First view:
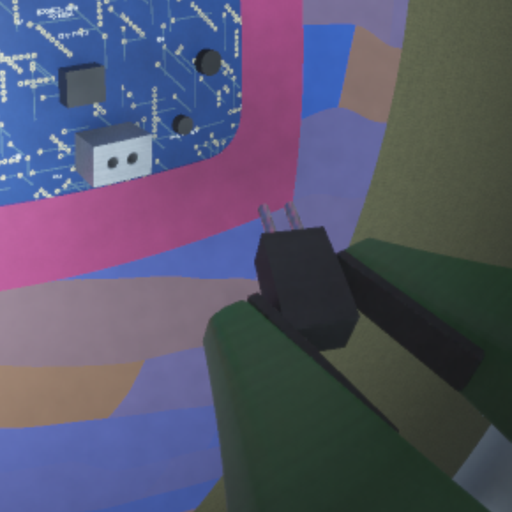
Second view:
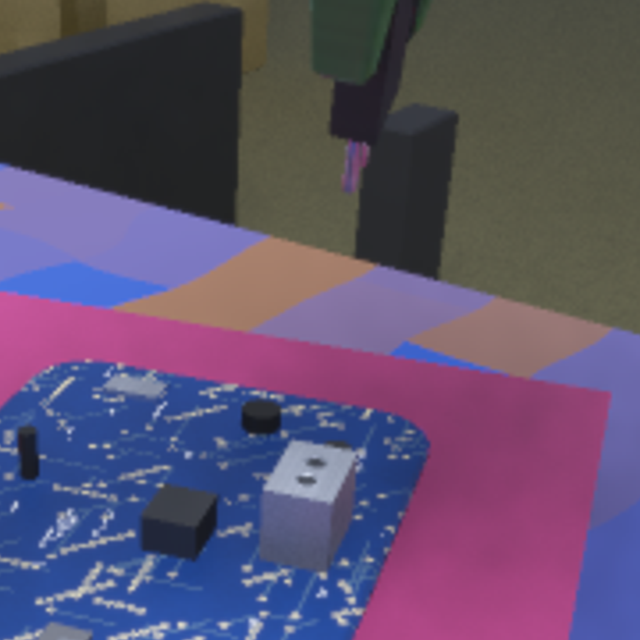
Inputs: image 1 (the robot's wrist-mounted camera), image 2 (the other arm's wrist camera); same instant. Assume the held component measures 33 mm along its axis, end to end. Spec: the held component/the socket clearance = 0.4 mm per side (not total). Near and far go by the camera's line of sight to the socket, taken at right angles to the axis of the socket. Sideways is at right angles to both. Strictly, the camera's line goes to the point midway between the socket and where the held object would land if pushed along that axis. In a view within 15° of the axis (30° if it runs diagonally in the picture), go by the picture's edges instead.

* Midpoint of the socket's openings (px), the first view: [123, 161]
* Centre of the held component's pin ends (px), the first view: [276, 207]
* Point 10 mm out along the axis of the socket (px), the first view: [143, 175]
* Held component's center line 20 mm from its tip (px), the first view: [300, 280]
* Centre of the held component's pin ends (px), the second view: [355, 174]
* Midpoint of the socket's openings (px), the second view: [311, 470]
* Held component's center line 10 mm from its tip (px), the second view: [363, 117]
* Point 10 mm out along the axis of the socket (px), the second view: [316, 407]
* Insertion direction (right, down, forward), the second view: [-0.02, 0.85, 0.53]
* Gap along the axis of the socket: 38.8 mm
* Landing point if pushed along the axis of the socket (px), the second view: [333, 428]
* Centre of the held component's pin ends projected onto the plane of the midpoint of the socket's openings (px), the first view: [172, 148]

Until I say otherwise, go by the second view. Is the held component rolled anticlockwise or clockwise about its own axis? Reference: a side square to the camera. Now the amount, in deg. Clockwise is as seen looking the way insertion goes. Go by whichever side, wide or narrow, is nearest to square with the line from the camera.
Hard to tell from this view: probably between 33° clockwise and 1° clockwise. I'd look again from closer, or from another side.

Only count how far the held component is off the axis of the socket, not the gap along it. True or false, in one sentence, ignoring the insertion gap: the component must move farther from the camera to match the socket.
False, it must not move farther from the camera.

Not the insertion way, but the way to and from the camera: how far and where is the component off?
12.8 mm too far from the camera

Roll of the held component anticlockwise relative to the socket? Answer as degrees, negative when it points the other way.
-1

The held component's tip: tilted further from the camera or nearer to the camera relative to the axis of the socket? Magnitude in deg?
Further, 28°
